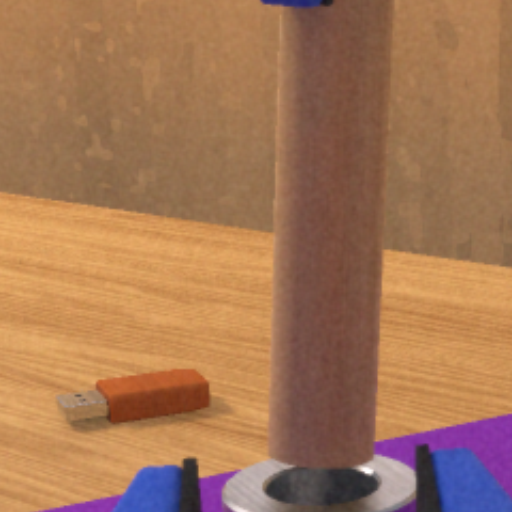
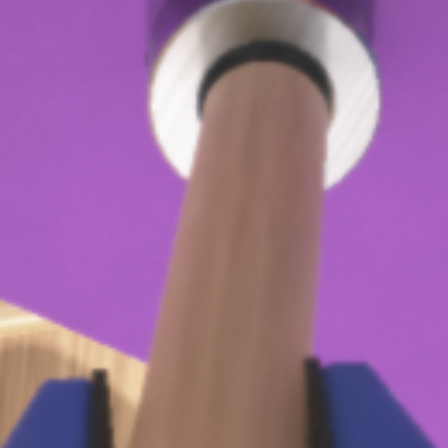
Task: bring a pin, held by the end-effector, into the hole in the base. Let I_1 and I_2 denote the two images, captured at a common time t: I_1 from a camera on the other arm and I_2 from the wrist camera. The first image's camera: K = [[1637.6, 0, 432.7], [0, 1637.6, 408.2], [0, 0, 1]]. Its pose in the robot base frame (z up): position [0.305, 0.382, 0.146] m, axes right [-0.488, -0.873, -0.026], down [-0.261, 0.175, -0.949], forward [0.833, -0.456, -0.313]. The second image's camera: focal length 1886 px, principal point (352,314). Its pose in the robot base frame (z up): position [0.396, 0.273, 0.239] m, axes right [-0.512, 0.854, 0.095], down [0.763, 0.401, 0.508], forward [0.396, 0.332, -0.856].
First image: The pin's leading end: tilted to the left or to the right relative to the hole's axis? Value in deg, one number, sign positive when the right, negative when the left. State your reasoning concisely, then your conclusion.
Leading end at (320,454)
30 mm back along its center line: (331,166)
If it were straight, that would be at (306,169)
The difference has a component of 25.4 px to the right
At about 10.03 px/mm, that's 25.4 / 10.03 = 2.5 mm
Its tail end leans asin(2.5 / 30) = 5° that way, so its leading end points to the left
So: -5
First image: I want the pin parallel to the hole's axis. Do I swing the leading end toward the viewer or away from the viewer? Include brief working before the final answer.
If it were straight, the pin would be seen about 70° from end-on
It's seen about 75° from end-on
Its tail end leans 75 - 70 = 5° away from the viewer, so its leading end points toward the viewer
So: Away
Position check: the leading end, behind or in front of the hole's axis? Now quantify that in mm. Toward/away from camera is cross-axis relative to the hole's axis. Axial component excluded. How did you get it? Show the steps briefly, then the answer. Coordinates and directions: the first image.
The first image: leading end at (320,454), hole at (322,483)
The second image: leading end at (265,121), hole at (266,104)
Let g be the gap along the axis, d the offset away from the first image's camera, and s the offset to the right in the first image
s ≈ 0.0 mm
In the first image it looks 3.1 mm out along the axis: 0.94 g + 0.35 d = 3.1
In the second image it looks -0.2 mm across the axis (right is positive): -0.88 d - 0.48 s = -0.2
Solving: g = 3.2 mm, d = 0.2 mm
So: Behind, 0.2 mm
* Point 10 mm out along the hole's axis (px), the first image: (317,393)
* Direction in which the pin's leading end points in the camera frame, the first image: [-0.05, 0.97, 0.23]
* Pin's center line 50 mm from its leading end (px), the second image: (221,428)
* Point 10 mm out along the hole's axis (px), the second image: (272,153)
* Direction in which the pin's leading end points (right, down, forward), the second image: [0.02, -0.49, 0.87]
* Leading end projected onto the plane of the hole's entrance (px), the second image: (263,106)
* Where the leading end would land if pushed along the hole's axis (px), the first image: (322,482)
